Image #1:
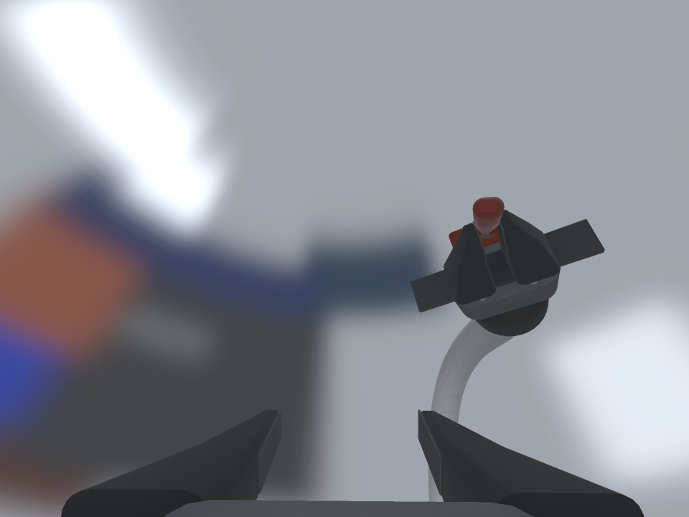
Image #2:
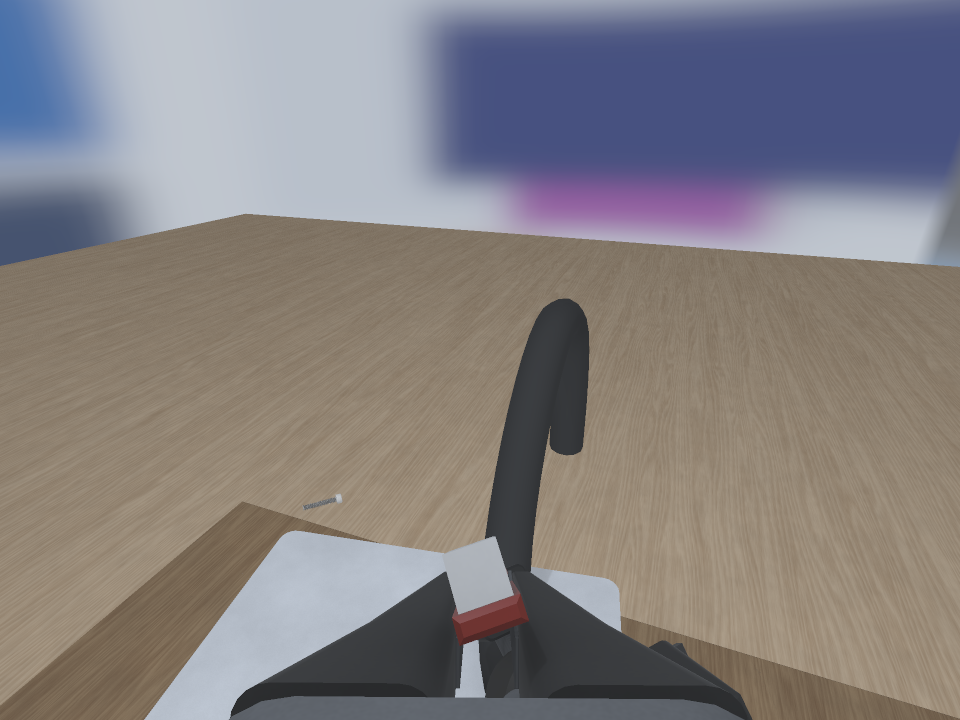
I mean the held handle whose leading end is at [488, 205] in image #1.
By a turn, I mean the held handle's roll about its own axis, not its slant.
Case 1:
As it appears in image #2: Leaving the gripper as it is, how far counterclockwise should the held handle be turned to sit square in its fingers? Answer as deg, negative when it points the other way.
-18
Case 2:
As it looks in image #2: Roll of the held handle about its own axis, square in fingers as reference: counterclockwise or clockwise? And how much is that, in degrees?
18° counterclockwise
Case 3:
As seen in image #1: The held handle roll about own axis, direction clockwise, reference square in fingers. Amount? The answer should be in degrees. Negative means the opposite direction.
18
